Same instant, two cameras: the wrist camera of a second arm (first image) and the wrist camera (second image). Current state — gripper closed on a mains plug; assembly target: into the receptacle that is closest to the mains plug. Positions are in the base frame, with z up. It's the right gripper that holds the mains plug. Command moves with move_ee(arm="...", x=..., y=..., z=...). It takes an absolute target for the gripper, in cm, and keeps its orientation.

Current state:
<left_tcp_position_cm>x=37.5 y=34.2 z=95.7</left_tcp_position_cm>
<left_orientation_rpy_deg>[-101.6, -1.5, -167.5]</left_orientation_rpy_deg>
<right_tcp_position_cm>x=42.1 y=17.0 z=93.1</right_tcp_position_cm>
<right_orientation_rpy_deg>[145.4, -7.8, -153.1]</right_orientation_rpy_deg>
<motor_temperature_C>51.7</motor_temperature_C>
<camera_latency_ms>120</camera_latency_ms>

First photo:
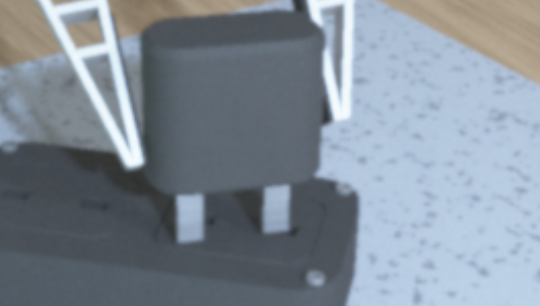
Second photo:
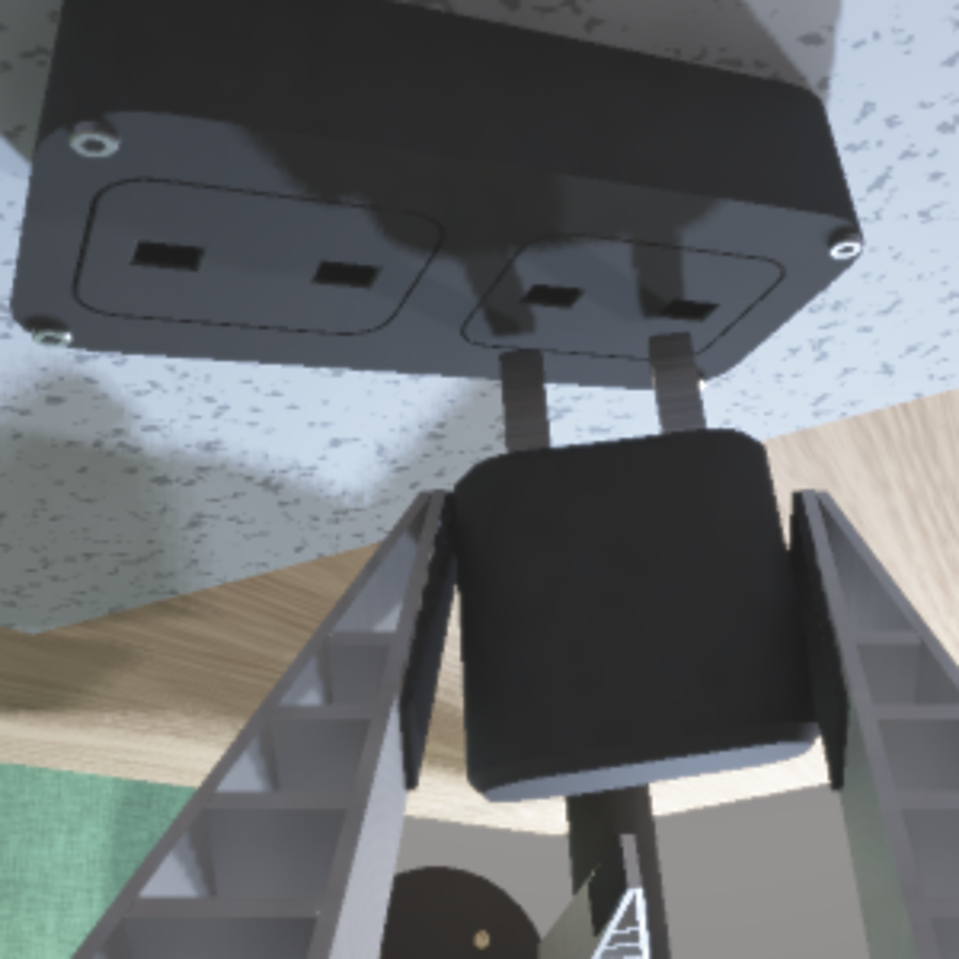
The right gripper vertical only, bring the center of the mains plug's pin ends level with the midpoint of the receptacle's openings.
move_ee(arm="right", x=42.1, y=17.0, z=92.9)
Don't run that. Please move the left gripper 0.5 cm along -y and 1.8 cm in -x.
move_ee(arm="left", x=35.7, y=33.7, z=95.7)
